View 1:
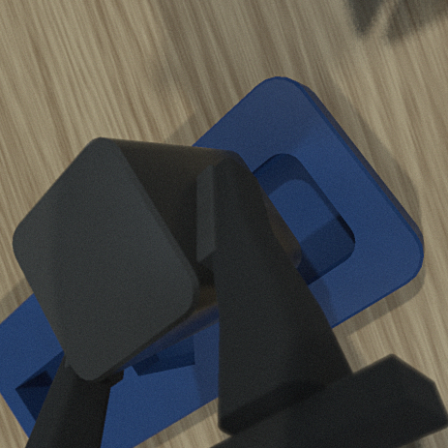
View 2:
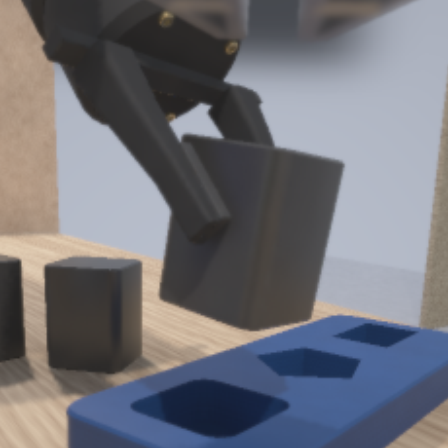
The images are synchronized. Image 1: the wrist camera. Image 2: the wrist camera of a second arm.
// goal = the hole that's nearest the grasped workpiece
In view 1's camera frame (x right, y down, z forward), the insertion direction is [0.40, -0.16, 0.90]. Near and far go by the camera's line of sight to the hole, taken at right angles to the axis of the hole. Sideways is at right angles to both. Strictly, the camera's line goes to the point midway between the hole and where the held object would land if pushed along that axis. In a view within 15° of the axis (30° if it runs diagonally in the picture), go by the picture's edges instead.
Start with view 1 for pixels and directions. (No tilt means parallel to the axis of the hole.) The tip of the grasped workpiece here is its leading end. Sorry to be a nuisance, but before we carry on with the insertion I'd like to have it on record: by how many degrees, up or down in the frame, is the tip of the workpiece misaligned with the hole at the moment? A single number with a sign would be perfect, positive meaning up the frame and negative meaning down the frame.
-6°
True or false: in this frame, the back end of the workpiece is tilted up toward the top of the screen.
True
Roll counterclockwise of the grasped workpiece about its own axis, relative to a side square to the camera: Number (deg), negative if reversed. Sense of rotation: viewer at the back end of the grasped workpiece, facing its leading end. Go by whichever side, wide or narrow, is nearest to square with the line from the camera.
24
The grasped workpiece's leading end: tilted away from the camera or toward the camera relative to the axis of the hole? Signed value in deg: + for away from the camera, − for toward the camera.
-5
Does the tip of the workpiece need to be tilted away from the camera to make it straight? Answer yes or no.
yes
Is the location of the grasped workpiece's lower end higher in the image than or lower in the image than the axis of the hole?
Higher
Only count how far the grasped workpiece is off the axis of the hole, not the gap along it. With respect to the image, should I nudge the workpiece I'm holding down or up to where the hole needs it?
down
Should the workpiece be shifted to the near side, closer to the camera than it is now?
Yes
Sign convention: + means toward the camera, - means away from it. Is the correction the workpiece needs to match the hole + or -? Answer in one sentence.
The correction is +.
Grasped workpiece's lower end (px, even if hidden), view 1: [220, 238]
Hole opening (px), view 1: [275, 231]
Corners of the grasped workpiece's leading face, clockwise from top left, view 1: [148, 222], [231, 145], [307, 258], [210, 325]
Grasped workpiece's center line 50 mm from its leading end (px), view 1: [101, 263]
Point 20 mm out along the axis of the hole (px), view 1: [258, 241]
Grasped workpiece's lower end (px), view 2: [235, 309]
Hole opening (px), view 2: [211, 405]
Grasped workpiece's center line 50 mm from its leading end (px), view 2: [263, 157]
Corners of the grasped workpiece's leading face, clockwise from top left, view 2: [153, 297], [225, 290], [314, 319], [249, 332]
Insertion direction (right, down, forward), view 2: [-0.03, 0.97, 0.25]
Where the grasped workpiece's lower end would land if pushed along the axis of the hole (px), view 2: [231, 407]
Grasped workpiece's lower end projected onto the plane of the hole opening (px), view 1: [258, 221]
